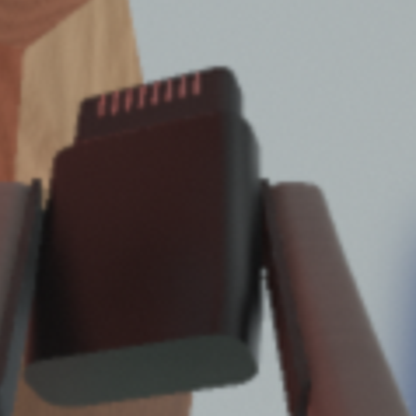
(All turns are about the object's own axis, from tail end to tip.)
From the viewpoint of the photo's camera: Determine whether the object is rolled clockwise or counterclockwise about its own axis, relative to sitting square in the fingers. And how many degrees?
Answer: counterclockwise, 21 deg

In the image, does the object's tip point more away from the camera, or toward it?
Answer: away

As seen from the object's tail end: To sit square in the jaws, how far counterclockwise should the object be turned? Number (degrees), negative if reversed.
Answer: -21

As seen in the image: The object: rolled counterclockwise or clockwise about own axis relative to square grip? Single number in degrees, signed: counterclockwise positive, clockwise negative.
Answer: 21
